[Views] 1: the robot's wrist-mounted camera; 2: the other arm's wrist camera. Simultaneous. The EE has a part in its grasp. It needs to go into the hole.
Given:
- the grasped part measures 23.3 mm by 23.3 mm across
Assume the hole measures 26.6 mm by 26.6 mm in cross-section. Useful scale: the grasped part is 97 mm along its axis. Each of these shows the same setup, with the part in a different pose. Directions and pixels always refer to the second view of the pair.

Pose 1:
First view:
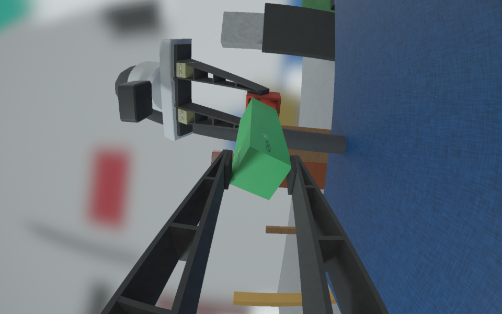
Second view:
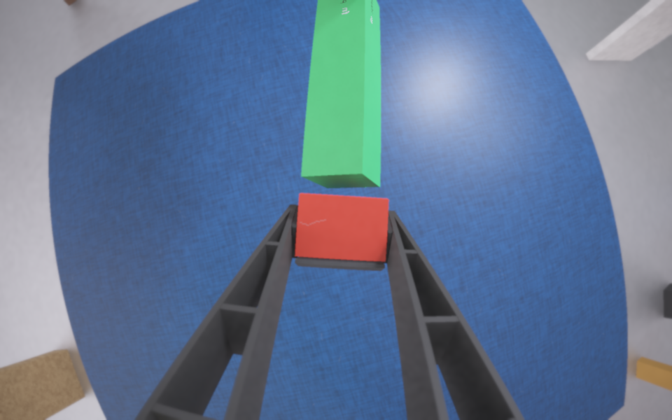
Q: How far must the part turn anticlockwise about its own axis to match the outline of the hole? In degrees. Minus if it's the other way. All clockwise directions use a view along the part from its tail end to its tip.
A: 23

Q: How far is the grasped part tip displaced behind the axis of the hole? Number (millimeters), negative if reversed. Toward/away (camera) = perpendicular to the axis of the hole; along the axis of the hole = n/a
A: -4

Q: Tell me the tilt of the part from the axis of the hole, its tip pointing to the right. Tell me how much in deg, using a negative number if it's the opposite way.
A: 1

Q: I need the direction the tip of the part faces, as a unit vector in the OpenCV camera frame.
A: [-0.05, 0.99, -0.11]

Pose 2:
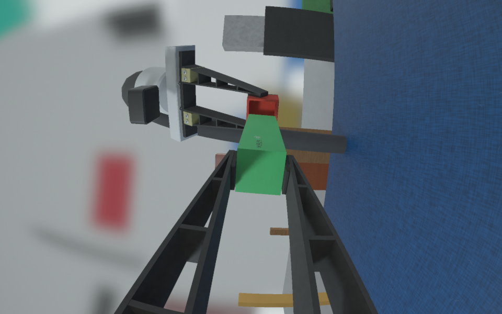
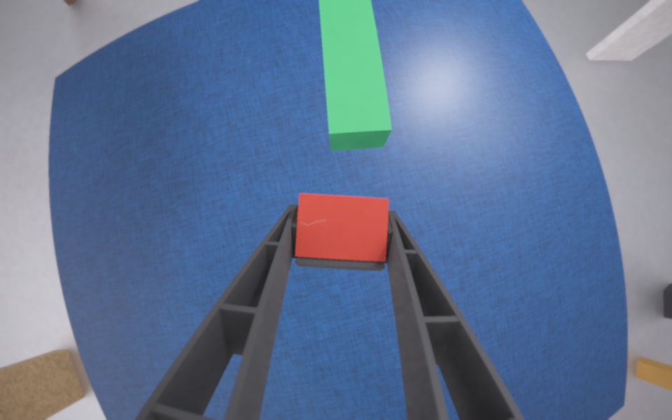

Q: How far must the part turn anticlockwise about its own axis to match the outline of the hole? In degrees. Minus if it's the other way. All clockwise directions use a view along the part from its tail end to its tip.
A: 1

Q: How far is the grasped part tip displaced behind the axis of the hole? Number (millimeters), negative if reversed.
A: 0

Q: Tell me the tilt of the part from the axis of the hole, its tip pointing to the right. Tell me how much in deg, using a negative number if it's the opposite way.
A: 8

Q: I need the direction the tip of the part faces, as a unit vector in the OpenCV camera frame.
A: [0.08, 0.99, -0.08]
